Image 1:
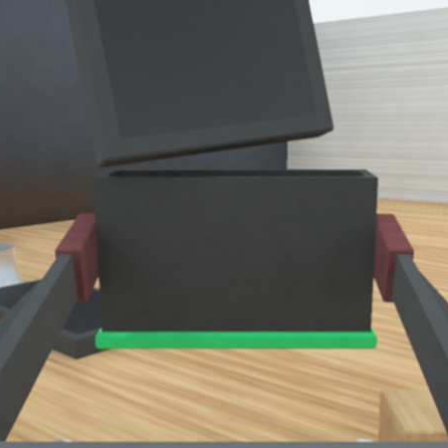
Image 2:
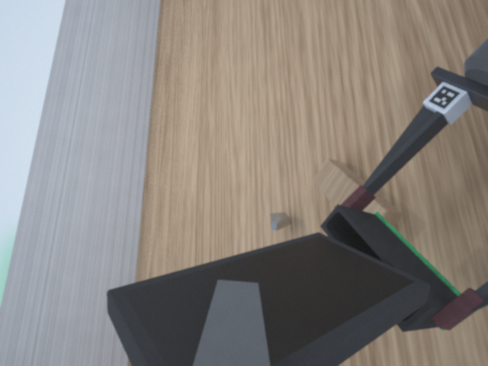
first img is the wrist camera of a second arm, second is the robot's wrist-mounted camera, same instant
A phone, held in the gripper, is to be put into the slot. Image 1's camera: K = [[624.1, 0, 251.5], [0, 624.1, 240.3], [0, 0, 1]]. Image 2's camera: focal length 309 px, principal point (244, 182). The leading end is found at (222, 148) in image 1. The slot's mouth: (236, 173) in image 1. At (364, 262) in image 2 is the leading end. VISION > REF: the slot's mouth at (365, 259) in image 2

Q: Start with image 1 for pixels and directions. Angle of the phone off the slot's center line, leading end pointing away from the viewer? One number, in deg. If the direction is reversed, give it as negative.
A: -13
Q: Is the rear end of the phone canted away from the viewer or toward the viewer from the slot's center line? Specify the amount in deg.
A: Away, 13°
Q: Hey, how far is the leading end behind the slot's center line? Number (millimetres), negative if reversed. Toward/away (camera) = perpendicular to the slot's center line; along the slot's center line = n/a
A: -1.1
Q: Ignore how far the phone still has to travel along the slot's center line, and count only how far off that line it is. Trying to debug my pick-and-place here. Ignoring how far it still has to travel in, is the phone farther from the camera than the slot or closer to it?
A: Closer
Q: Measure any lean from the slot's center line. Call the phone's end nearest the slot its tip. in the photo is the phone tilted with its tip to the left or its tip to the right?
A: right
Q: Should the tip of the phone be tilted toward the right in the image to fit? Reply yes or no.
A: no
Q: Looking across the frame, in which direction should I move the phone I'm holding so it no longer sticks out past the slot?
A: To the right.
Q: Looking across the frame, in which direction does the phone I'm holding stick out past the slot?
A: To the left.
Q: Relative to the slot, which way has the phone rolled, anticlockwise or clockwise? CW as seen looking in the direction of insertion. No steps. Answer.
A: Anticlockwise
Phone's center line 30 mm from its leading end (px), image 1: (201, 41)
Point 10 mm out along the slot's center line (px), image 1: (236, 137)
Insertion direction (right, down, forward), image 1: [0.00, 0.97, 0.23]
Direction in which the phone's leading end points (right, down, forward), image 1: [0.19, 0.98, 0.01]
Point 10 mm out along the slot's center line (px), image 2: (355, 258)
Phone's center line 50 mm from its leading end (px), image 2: (302, 289)
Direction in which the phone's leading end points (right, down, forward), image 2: [0.80, -0.09, 0.60]
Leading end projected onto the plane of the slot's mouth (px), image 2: (371, 263)
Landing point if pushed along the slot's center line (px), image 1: (222, 173)
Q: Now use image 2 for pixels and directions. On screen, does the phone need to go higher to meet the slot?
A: Yes
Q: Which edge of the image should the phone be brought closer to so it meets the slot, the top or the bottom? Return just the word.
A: top
